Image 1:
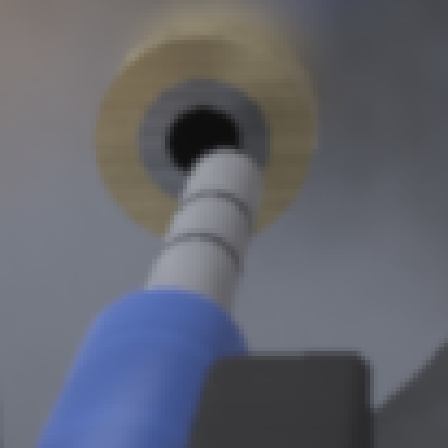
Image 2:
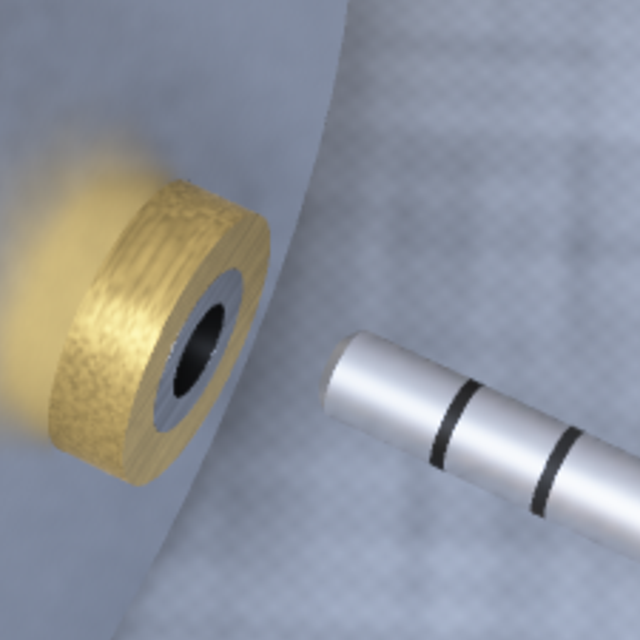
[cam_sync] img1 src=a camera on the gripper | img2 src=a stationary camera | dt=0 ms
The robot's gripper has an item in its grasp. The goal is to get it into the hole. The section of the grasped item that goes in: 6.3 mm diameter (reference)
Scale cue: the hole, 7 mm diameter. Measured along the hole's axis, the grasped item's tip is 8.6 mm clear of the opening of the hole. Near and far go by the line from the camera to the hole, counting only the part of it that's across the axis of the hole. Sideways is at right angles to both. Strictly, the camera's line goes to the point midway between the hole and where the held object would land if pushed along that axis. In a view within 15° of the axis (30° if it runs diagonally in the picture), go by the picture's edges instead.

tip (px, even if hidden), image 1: (228, 182)
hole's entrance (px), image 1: (204, 142)
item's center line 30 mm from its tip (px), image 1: (165, 368)
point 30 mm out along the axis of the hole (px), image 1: (139, 301)
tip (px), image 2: (333, 366)
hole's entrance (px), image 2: (198, 350)
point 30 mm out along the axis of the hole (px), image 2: (596, 539)
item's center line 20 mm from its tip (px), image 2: (599, 491)
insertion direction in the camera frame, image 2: [-0.89, -0.39, 0.24]
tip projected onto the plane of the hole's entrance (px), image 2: (223, 314)
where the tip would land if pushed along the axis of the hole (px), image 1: (240, 144)
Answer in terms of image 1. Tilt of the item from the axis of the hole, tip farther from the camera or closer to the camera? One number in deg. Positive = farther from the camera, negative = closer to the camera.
0
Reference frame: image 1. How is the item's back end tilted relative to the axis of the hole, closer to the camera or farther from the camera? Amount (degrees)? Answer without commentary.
0 degrees
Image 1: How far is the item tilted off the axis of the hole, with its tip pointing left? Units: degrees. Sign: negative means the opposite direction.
0
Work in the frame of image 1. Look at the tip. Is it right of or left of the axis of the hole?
right
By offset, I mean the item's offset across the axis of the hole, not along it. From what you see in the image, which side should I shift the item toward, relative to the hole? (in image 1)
The left
